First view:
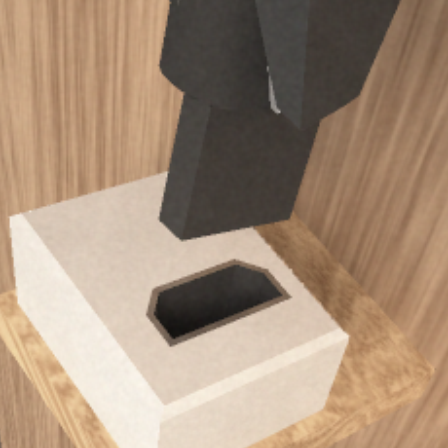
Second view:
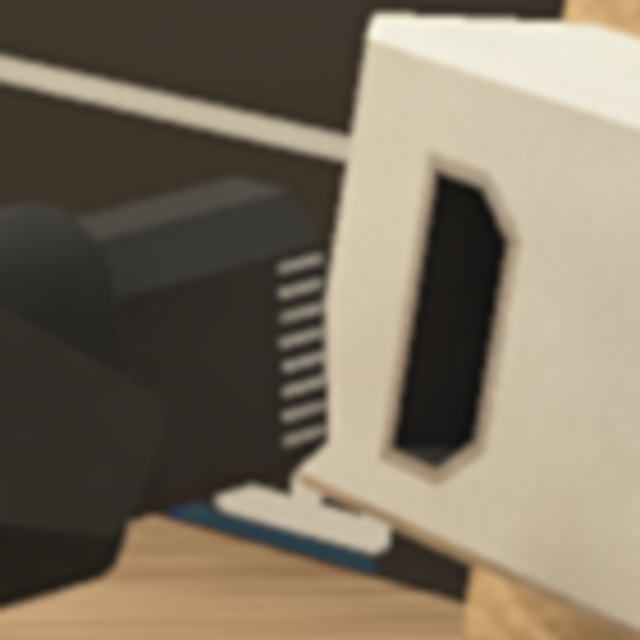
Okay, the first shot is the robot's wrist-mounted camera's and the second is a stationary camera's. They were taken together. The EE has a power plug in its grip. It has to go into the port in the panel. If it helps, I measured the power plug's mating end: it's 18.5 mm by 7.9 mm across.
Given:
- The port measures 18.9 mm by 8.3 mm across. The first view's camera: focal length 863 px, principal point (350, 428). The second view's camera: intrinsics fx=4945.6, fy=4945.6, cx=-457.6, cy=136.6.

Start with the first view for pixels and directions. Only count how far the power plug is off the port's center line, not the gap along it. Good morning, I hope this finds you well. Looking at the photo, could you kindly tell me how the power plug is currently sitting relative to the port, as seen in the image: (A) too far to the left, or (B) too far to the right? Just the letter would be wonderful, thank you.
A
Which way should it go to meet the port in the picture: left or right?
Right
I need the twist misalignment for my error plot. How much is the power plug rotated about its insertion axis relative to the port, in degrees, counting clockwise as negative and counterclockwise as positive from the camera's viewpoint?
2.8°
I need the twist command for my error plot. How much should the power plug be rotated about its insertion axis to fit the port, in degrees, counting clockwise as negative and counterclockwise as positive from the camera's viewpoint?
-2.8°
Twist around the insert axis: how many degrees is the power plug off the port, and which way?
2.8°, counterclockwise
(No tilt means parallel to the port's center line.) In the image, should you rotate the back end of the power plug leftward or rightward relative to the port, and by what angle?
Leftward, 4.4°
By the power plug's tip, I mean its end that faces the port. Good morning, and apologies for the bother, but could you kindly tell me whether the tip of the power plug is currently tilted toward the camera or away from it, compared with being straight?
Toward
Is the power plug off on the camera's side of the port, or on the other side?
the other side
